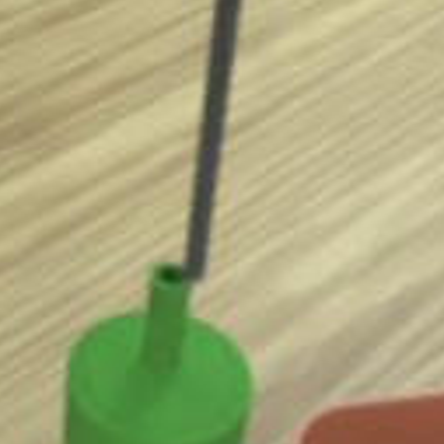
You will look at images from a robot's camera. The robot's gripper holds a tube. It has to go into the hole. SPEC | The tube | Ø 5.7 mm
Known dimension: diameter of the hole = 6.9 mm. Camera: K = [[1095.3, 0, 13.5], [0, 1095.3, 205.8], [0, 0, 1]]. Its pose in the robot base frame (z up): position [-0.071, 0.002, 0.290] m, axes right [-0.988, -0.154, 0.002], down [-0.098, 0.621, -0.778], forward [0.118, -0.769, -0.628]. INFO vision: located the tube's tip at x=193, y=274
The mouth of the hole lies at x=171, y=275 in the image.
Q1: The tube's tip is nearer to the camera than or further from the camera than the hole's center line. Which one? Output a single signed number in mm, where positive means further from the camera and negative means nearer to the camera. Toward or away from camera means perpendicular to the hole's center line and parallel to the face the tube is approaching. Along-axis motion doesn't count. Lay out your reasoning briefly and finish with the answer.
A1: Tip at x=193, y=274, hole at x=171, y=275
Gap along the axis ≈ 0.2 mm
Pushed straight in, it lands at x=193, y=274
Its miss has a component of 3.7 px further from the camera
Scale that way ≈ 2.62 px/mm
Offset = 3.7 / 2.62 = 1.4 mm
Final answer: 1.4
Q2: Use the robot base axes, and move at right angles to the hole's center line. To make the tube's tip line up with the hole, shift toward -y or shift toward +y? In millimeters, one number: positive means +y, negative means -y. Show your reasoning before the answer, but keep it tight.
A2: Move to the right ≈ -5.5 mm, along [-1.00, 0.05, 0.00]
Move further from the camera ≈ -1.4 mm, along [-0.05, -1.00, 0.00]
y: -5.5 × 0.05 + -1.4 × -1.0 = 1.1 mm
Final answer: 1.1
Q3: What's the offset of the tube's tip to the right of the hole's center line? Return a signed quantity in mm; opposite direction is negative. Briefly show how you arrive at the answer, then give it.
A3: Tip at x=193, y=274, hole at x=171, y=275
Gap along the axis ≈ 0.2 mm
Pushed straight in, it lands at x=193, y=274
Its miss has a component of 21.9 px to the right
Scale that way ≈ 3.97 px/mm
Offset = 21.9 / 3.97 = 5.5 mm
Final answer: 5.5
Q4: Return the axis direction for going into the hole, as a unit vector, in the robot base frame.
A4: [0.00, 0.00, -1.00]
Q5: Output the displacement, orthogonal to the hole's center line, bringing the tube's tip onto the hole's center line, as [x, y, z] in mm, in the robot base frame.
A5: [5.6, 1.1, 0.0]
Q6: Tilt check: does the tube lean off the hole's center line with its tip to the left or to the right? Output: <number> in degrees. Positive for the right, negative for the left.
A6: 1
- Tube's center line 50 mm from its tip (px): x=214, y=110
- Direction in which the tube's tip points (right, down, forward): [0.01, 0.78, 0.62]
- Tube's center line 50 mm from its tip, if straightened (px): x=216, y=111
